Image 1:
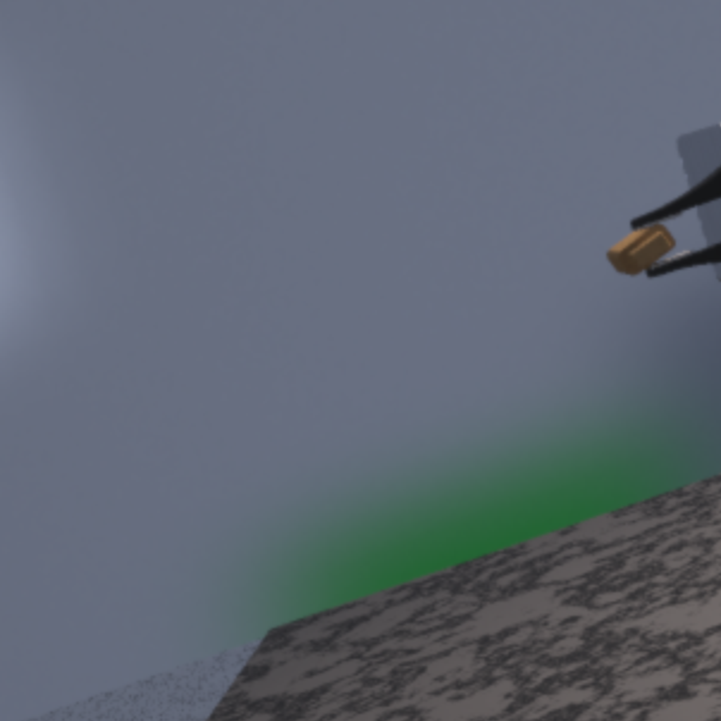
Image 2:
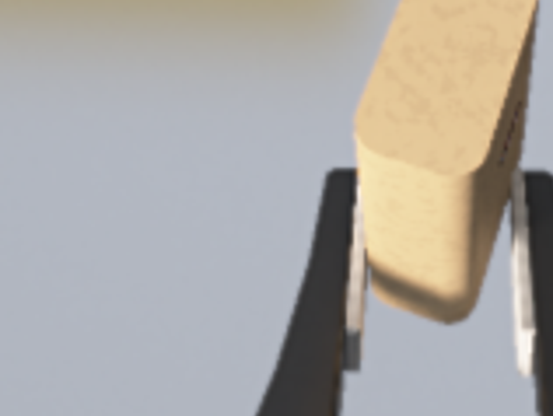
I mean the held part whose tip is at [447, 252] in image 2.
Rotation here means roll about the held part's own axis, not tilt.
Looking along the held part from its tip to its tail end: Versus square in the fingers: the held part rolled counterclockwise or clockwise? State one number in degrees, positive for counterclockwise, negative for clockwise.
18
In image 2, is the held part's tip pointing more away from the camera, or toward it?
away
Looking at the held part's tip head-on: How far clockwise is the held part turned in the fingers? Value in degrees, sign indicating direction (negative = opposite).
-18
